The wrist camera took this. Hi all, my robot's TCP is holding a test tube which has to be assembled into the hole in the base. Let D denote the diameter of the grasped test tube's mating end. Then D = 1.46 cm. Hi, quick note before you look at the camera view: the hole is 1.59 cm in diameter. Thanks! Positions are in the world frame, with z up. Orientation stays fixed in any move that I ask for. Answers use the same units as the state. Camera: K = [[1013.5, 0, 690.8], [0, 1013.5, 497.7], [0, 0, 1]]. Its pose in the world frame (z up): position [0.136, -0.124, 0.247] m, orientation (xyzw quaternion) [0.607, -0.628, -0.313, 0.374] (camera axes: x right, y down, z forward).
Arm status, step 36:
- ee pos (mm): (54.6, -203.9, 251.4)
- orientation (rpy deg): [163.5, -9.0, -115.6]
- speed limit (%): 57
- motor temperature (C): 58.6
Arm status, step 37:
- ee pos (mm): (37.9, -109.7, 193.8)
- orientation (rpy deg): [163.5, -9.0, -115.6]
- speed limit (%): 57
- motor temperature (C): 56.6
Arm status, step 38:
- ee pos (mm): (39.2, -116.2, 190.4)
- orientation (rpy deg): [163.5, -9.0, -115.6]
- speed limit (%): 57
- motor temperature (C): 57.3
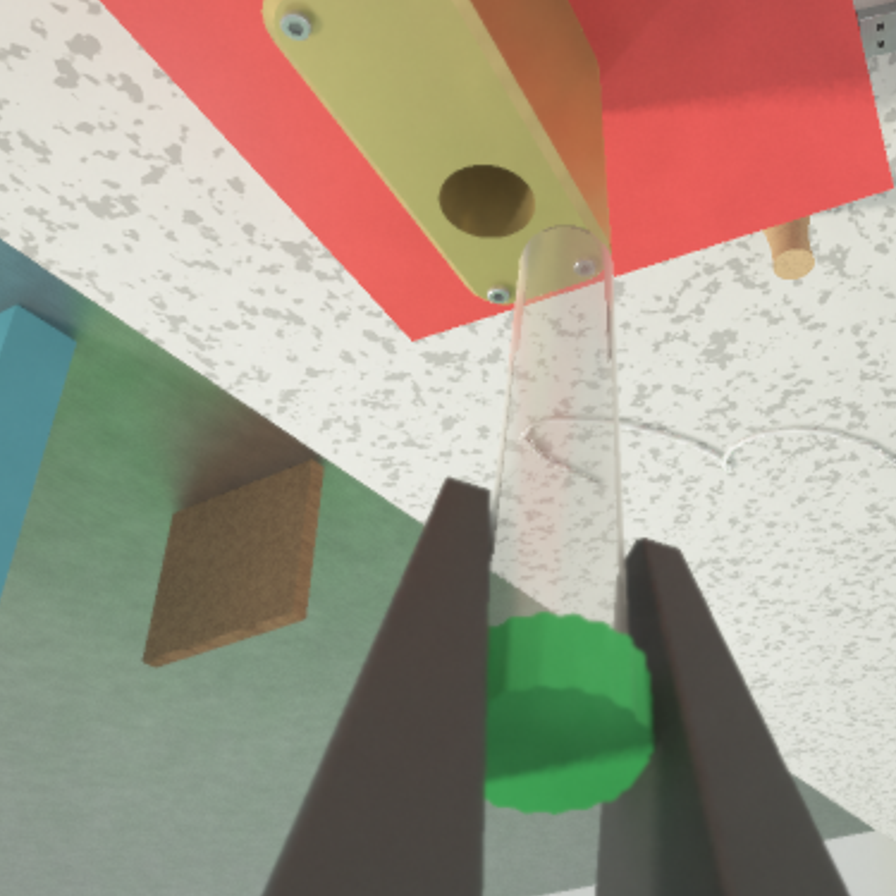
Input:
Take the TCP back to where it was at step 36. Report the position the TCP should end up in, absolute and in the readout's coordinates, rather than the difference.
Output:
(54.6, -203.9, 251.4)
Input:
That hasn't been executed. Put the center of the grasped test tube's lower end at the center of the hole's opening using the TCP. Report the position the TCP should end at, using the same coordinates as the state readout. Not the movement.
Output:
(37.5, -103.2, 173.1)
